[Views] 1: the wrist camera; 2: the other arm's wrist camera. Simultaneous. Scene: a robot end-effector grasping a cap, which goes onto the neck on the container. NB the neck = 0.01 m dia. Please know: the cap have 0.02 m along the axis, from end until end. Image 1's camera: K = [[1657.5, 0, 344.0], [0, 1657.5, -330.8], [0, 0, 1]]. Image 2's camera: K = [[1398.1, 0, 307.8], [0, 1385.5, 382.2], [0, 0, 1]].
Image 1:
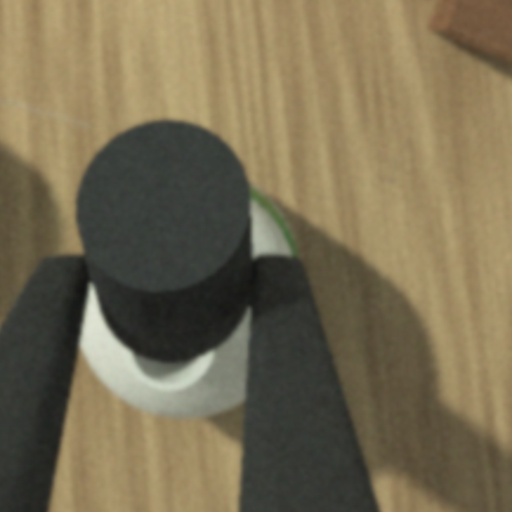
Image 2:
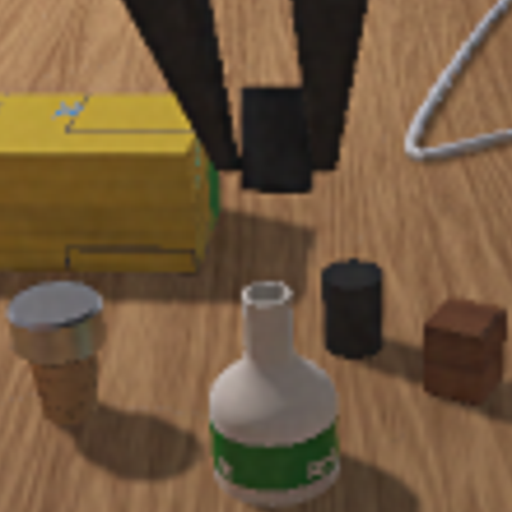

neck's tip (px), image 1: (169, 342)
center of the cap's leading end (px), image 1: (175, 282)
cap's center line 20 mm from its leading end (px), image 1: (163, 203)
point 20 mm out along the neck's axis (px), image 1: (153, 386)
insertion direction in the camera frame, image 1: [-0.03, 0.19, 0.98]
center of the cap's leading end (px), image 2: (276, 191)
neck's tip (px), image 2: (266, 293)
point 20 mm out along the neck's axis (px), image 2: (261, 203)
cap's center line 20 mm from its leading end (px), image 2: (278, 90)
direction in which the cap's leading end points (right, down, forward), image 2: [-0.02, 1.00, 0.08]
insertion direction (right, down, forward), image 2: [0.04, 0.85, 0.53]
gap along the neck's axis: 18.5 mm
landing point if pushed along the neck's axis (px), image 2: (280, 272)
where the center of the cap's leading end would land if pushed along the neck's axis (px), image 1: (188, 252)
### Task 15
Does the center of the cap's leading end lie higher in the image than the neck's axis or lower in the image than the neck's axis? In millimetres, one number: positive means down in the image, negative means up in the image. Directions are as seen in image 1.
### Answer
-9.0
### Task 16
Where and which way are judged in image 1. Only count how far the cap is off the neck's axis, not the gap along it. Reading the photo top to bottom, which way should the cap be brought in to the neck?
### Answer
Toward the bottom
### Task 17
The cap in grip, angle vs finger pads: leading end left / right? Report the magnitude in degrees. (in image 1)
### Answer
0°
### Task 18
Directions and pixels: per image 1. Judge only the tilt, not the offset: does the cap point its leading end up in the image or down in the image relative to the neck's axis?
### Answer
down
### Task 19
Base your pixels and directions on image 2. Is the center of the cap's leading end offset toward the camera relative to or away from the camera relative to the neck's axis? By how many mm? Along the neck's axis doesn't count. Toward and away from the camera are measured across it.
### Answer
away, 8.7 mm
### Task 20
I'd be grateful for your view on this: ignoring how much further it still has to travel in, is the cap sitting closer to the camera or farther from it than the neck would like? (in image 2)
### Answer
farther
